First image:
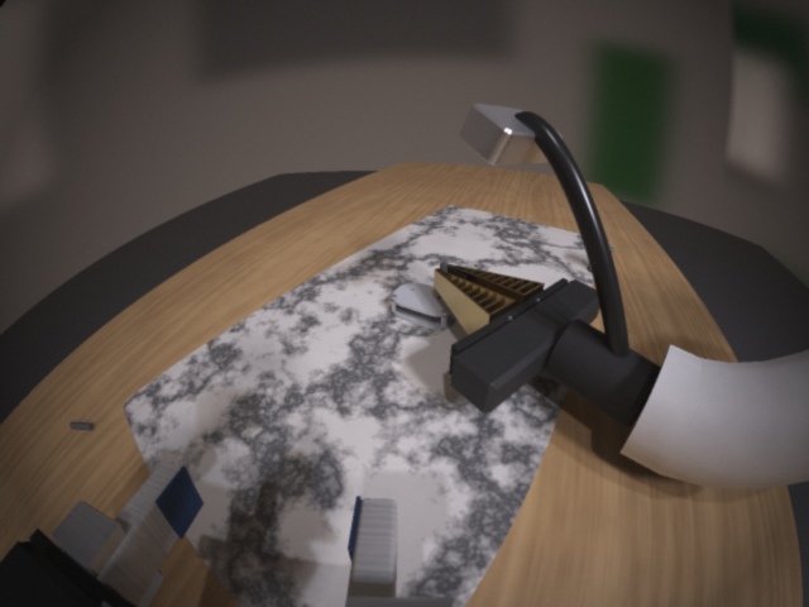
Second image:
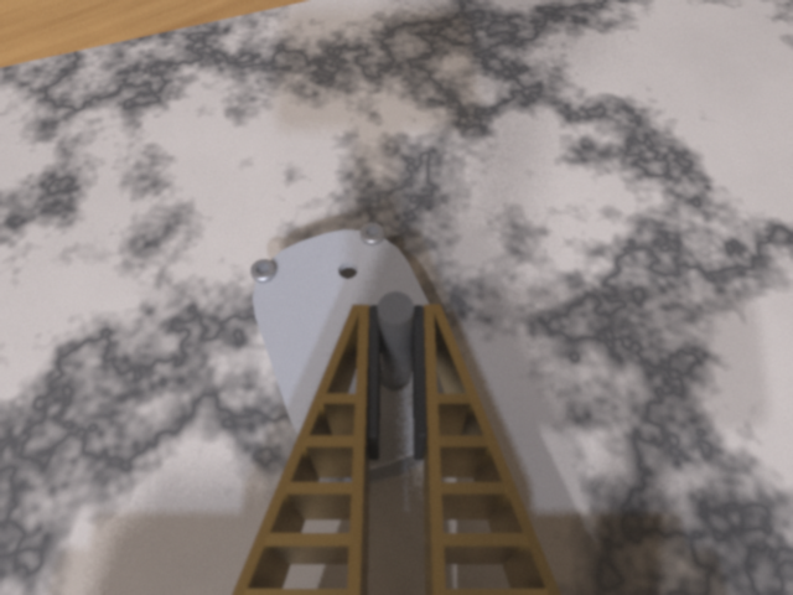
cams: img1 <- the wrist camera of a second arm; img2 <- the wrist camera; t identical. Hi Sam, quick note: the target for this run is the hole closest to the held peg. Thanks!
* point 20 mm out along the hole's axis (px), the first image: (441, 278)
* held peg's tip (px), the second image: (397, 371)
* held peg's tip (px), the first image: (441, 296)
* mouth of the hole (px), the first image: (441, 298)
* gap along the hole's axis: 1.6 mm

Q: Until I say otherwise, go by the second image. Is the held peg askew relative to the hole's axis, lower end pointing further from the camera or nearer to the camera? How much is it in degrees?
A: further, 2 degrees

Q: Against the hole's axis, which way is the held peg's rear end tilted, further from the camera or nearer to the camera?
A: nearer

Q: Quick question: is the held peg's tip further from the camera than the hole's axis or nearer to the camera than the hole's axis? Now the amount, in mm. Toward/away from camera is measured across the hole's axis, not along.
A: 0.0 mm
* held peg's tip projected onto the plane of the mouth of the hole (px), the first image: (441, 297)
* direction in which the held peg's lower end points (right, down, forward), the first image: [0.01, 0.81, 0.59]
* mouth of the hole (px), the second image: (393, 374)
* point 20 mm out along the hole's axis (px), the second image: (393, 337)
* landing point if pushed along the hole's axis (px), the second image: (397, 374)

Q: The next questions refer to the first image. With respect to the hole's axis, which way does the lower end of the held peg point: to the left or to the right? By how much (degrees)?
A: left, 1 degree
